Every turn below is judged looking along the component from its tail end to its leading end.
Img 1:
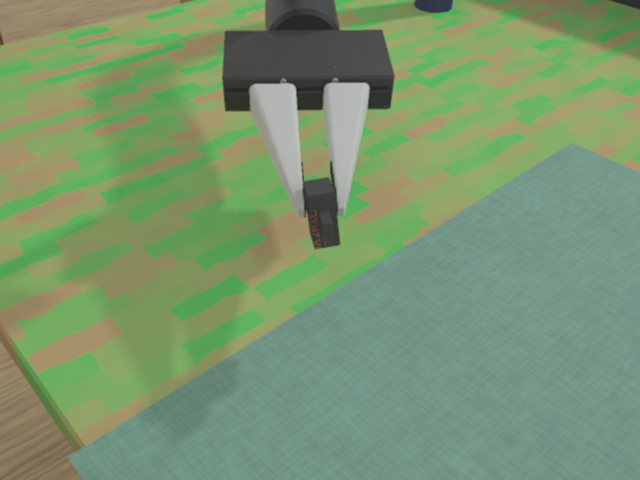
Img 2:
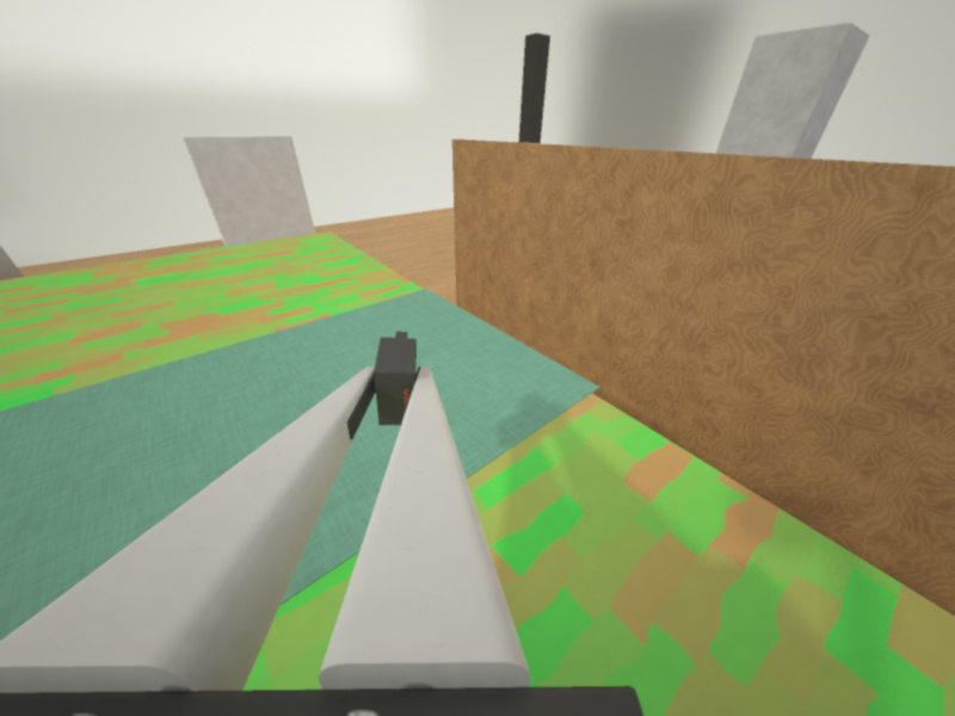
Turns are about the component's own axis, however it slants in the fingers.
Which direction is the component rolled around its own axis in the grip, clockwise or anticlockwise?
clockwise

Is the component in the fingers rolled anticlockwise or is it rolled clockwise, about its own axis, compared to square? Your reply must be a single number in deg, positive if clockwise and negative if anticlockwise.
7
